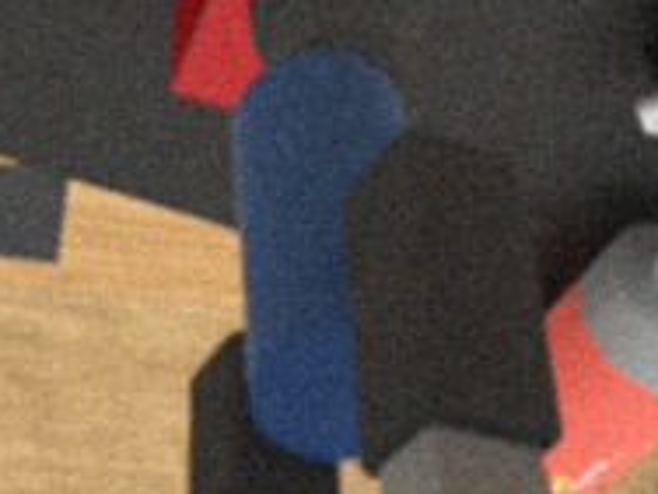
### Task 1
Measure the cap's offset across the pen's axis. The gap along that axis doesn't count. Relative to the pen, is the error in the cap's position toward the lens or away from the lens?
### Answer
Toward the lens
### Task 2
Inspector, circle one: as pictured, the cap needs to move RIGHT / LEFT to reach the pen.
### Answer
Right
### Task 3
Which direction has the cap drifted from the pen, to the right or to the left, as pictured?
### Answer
It has drifted to the left.
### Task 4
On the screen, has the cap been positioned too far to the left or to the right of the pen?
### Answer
It has been positioned too far to the left.
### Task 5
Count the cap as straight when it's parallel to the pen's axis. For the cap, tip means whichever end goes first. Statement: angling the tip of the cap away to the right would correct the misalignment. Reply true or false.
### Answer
true
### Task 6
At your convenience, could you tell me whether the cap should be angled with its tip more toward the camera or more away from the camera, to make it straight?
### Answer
Toward
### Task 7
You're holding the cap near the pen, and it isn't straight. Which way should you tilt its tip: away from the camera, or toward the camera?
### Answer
toward
